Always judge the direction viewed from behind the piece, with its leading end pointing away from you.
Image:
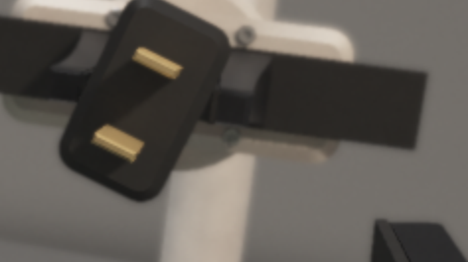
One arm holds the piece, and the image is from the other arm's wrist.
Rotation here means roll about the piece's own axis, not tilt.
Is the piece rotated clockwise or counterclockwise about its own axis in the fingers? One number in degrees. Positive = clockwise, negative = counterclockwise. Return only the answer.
-18.6
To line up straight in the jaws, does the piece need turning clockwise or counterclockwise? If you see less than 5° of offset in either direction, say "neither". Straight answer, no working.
clockwise
